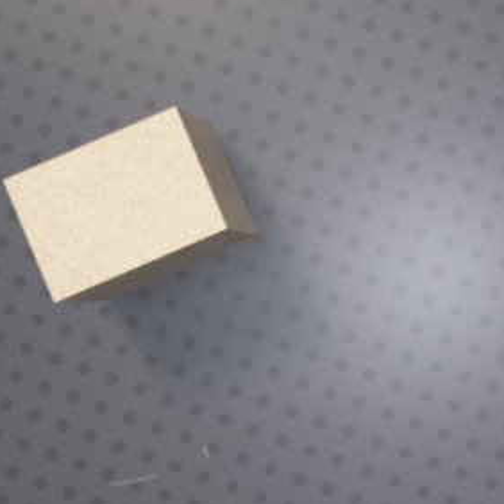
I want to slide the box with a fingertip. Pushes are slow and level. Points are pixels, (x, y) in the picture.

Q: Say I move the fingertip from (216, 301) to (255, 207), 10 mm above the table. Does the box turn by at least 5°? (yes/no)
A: yes
